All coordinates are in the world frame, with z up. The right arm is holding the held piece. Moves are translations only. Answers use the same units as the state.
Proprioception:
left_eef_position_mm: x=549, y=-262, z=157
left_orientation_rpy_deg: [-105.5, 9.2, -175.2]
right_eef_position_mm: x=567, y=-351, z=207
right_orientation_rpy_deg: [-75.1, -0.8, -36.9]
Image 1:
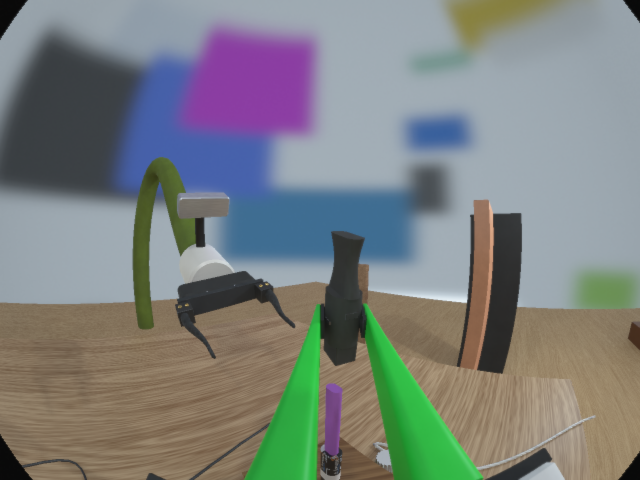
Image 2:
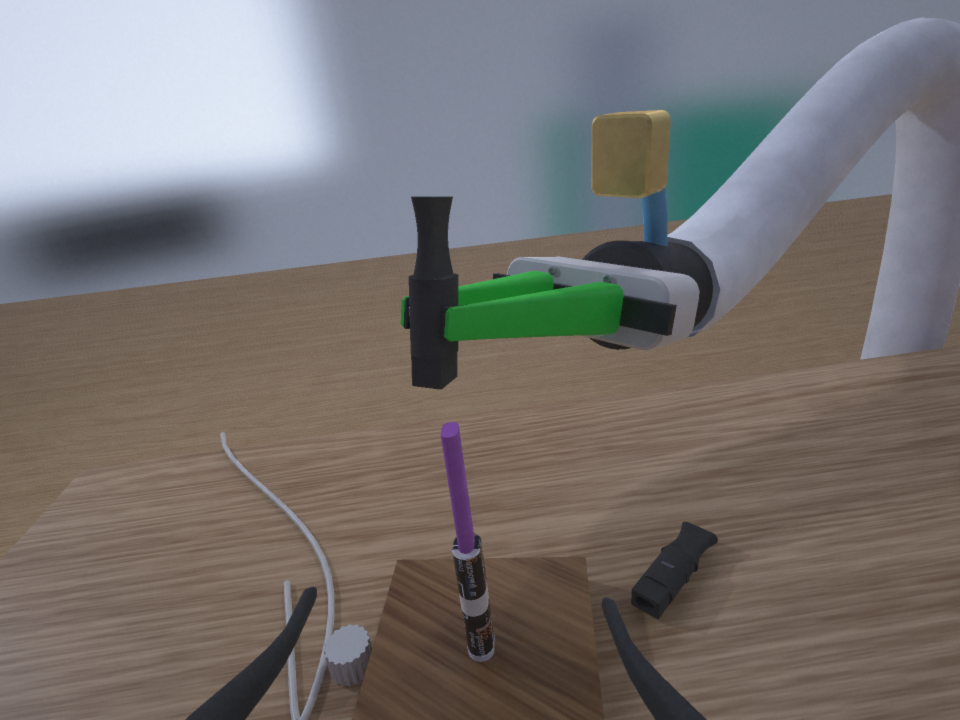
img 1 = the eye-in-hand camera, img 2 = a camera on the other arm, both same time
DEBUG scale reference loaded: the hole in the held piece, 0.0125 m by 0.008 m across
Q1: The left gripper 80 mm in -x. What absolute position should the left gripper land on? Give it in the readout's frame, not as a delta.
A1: x=469, y=-262, z=157
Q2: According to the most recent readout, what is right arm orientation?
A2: [-75.1, -0.8, -36.9]
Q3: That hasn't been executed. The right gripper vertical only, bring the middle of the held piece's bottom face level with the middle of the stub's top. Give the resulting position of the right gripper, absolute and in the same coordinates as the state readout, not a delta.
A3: x=567, y=-351, z=184
